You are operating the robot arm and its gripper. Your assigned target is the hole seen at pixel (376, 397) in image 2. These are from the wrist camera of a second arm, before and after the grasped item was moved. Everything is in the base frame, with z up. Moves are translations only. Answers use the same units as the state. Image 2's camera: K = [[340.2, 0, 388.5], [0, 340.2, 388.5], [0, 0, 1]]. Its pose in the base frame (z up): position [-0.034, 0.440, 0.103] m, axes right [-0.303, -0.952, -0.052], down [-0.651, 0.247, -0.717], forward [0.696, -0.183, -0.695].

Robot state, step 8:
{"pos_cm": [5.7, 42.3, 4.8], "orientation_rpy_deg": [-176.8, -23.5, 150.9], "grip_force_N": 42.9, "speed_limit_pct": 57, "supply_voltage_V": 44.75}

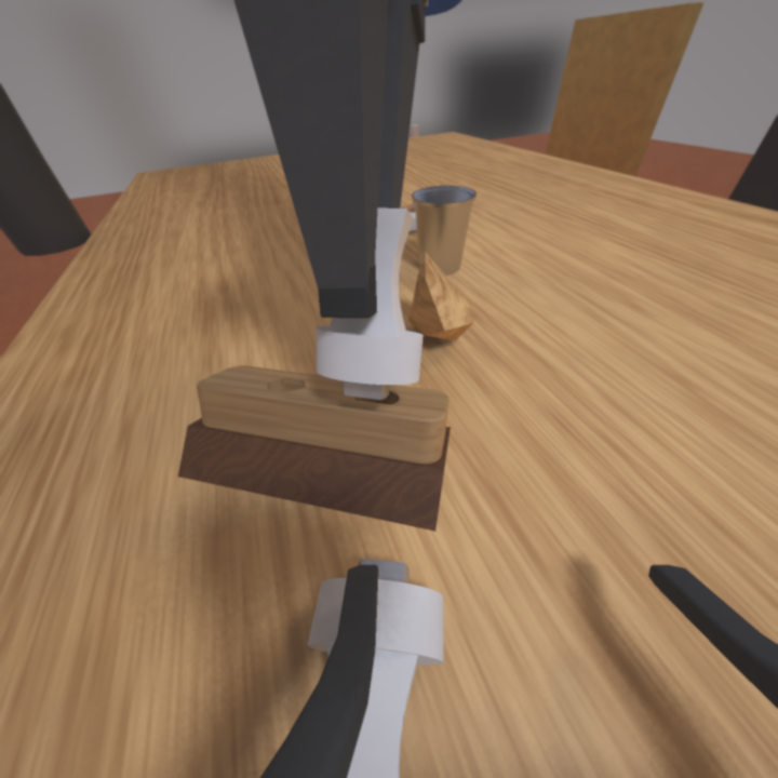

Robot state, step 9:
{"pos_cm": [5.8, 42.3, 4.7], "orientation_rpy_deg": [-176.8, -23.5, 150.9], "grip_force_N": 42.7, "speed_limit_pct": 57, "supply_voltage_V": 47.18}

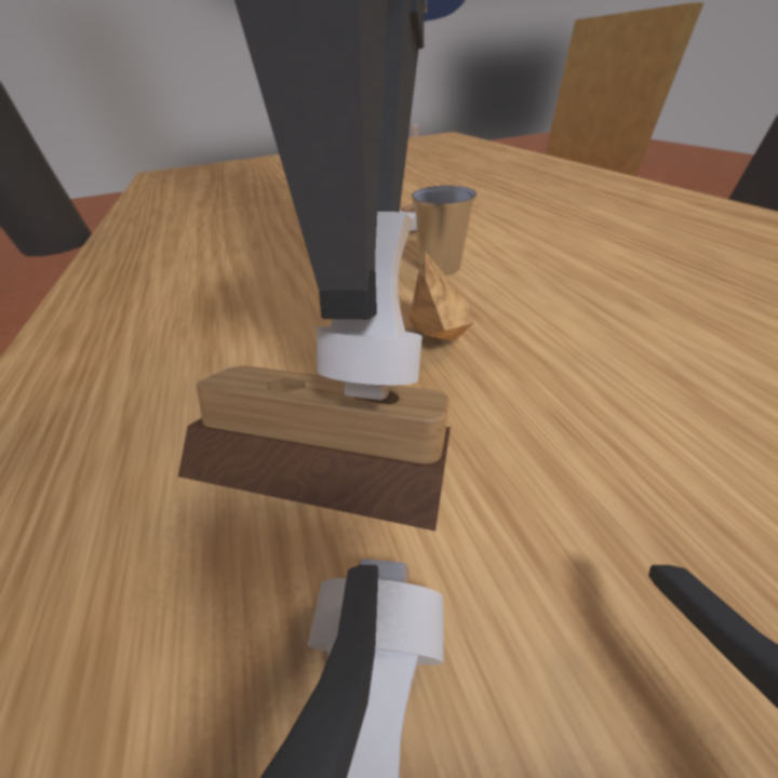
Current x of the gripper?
5.8
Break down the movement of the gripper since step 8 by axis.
[0.1, 0.0, -0.1]
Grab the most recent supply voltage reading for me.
47.18 V
